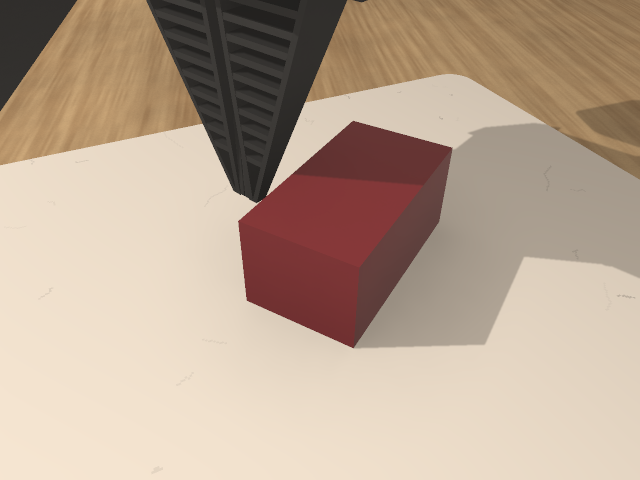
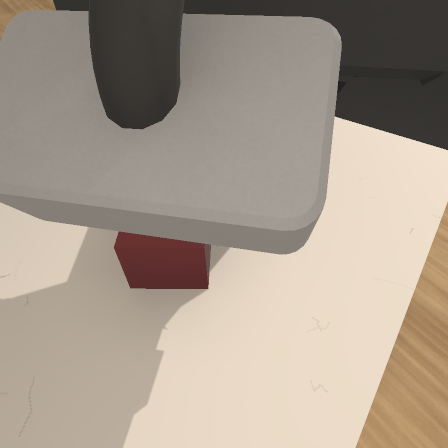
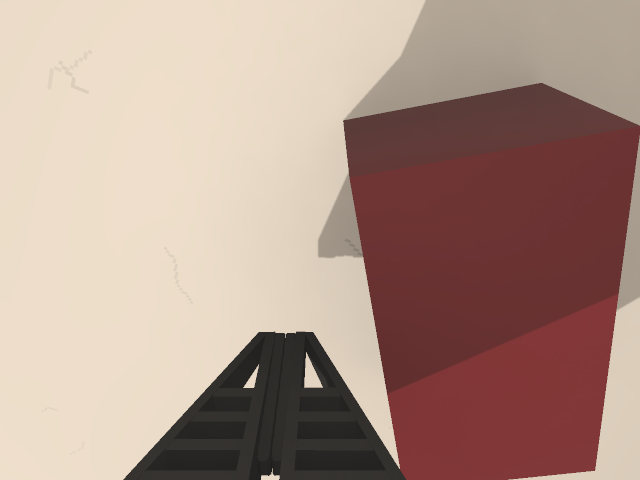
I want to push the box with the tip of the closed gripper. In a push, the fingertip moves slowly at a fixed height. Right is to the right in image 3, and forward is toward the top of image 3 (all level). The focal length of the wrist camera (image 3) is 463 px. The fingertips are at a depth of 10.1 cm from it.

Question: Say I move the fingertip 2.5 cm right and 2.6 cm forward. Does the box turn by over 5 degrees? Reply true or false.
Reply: true
